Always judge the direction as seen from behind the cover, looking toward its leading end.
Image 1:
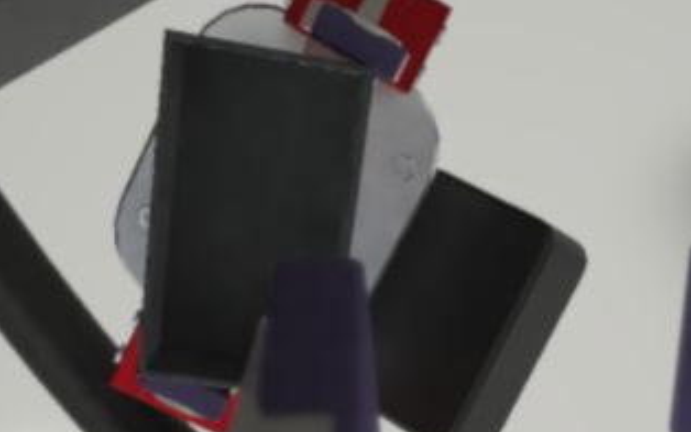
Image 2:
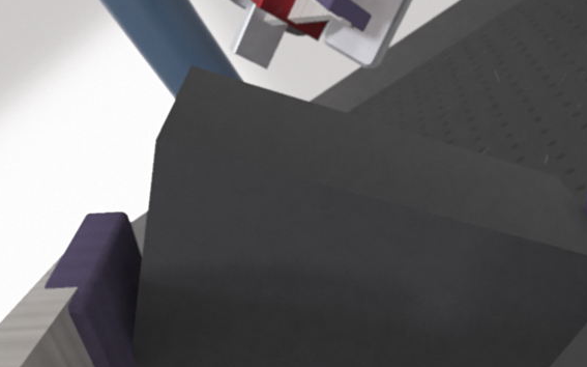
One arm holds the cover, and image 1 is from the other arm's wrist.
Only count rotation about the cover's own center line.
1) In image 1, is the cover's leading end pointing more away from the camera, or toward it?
toward
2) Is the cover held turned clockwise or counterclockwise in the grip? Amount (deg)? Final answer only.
clockwise, 20 degrees
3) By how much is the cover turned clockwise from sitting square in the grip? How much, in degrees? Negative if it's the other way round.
20
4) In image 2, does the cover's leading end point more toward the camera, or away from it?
away
